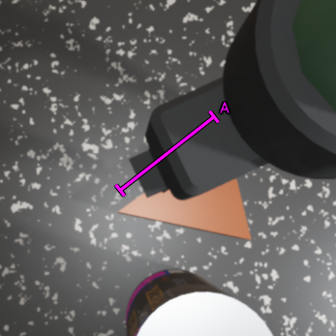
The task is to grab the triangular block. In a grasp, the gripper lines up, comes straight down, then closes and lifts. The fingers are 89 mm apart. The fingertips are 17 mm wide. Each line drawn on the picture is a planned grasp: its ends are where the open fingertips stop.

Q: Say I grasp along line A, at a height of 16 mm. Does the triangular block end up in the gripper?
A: No
